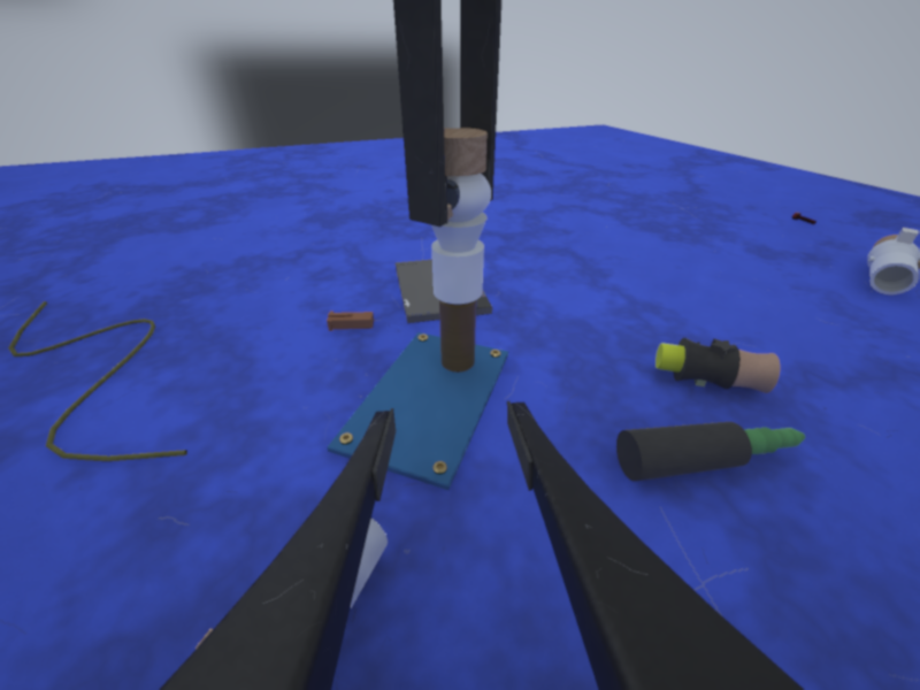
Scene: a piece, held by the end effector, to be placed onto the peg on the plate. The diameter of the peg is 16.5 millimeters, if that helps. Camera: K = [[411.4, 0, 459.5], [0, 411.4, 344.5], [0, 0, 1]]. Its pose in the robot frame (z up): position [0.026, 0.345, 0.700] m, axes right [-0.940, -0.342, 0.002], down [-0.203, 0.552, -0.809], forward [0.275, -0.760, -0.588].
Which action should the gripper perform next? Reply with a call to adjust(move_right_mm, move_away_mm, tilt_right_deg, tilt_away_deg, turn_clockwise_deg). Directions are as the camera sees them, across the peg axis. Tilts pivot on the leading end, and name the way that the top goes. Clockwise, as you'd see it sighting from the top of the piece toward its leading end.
adjust(0.0, 0.2, 0, 0, 0)

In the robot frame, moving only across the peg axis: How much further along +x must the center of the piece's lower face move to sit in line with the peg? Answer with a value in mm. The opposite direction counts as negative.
+0.1

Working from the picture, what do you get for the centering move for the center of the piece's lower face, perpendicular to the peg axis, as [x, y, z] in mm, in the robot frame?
[0.1, -0.1, 0.0]

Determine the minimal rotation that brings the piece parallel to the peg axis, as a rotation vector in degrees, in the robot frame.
[0, 0, 0]

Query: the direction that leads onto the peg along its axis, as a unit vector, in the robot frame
[0.00, 0.00, -1.00]
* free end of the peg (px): (457, 296)
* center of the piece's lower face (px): (457, 291)
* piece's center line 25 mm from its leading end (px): (457, 236)
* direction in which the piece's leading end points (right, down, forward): [0.00, 0.81, 0.59]
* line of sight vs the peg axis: 60.7 degrees
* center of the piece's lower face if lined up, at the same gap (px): (457, 291)
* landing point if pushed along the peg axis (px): (457, 296)
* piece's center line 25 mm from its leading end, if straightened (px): (457, 236)
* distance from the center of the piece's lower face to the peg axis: 0.2 mm
